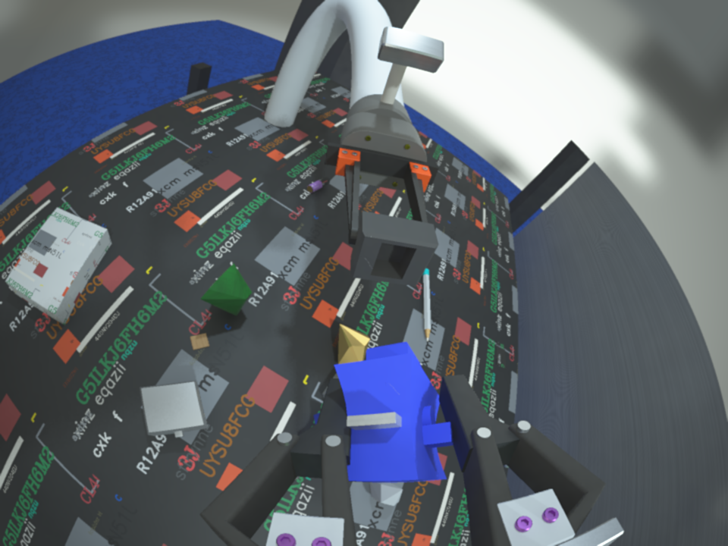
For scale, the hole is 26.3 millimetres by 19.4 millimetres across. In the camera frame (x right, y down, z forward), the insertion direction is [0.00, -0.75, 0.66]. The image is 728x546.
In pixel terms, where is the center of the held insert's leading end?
[395, 356]
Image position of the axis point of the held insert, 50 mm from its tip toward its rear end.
[398, 470]
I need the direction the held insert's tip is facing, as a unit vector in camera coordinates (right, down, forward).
[0.02, -0.75, 0.66]
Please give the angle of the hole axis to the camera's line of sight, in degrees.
47°
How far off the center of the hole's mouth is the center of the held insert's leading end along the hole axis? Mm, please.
57 mm
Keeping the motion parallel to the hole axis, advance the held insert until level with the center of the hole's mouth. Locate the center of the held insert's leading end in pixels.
[388, 262]
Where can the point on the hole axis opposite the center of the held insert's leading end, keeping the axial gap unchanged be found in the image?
[400, 356]
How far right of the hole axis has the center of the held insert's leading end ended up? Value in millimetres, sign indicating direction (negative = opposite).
-2
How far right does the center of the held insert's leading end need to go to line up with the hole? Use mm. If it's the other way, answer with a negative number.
2
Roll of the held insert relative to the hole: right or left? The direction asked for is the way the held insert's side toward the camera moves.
Left
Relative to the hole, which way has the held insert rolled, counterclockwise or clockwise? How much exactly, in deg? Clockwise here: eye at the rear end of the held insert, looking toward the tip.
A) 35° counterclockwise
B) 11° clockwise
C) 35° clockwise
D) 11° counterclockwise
A
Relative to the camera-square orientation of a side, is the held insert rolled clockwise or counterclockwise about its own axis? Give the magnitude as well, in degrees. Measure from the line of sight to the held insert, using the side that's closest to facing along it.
Counterclockwise, 16°
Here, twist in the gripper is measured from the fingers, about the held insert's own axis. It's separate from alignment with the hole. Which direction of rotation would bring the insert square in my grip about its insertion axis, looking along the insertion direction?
Clockwise
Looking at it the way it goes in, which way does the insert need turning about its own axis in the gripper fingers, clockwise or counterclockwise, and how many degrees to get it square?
23° clockwise
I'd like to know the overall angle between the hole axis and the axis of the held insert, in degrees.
1°
